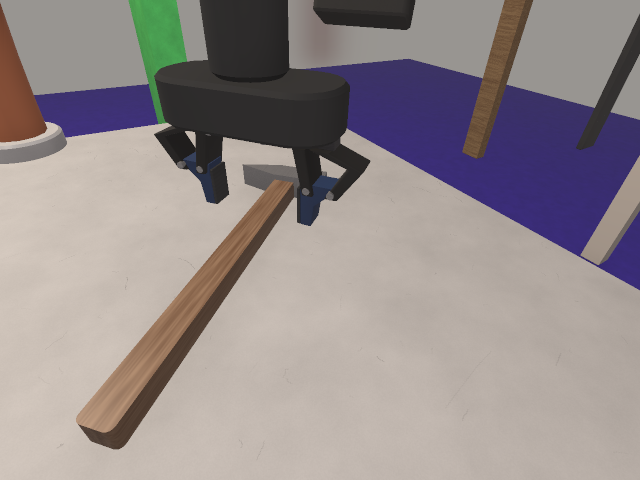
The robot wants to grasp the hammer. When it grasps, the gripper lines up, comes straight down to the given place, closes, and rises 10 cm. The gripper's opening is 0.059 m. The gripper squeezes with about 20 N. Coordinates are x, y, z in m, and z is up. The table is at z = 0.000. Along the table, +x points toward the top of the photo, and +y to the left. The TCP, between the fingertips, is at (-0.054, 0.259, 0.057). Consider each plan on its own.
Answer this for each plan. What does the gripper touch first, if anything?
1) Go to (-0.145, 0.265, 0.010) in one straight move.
The hammer
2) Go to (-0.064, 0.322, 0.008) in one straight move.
The hammer
